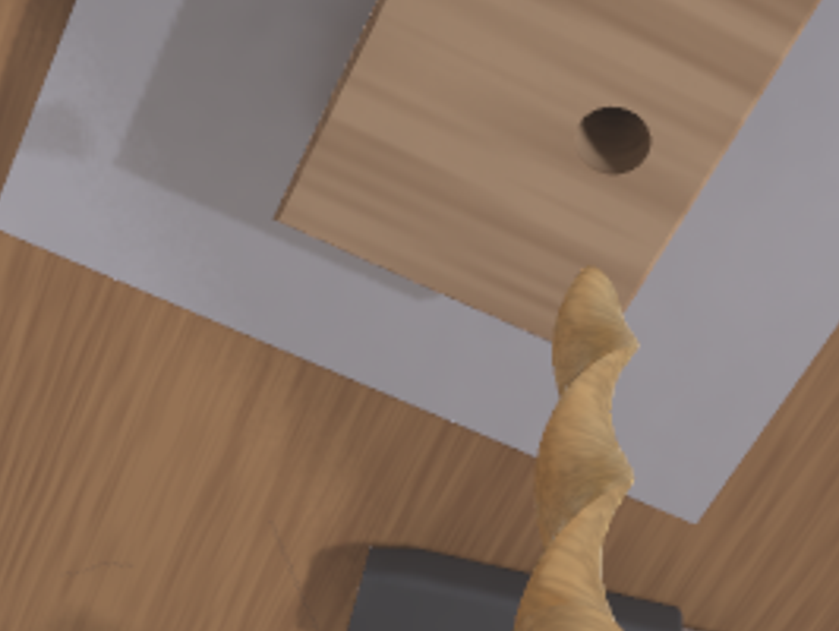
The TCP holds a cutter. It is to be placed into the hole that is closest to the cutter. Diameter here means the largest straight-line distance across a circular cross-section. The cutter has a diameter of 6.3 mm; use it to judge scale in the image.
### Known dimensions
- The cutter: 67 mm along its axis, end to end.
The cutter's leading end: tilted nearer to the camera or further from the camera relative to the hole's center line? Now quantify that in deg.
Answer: 3.4° further
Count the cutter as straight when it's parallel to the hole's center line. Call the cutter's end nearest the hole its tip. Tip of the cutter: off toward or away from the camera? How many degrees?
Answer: Away, 3.4°
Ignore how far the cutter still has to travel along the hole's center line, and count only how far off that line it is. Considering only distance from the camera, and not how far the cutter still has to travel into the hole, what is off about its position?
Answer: It is too close to the camera
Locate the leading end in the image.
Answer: (599, 300)
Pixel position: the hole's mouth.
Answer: (612, 141)
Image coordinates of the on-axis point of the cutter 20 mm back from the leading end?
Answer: (586, 455)
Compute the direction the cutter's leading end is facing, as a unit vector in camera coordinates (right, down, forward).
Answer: [0.00, -0.40, 0.91]
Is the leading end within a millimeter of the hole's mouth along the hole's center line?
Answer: no
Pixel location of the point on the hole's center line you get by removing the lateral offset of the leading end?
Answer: (599, 310)
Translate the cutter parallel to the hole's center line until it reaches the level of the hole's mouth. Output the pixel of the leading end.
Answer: (613, 132)
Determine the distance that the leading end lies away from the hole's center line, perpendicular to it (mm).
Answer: 0.9
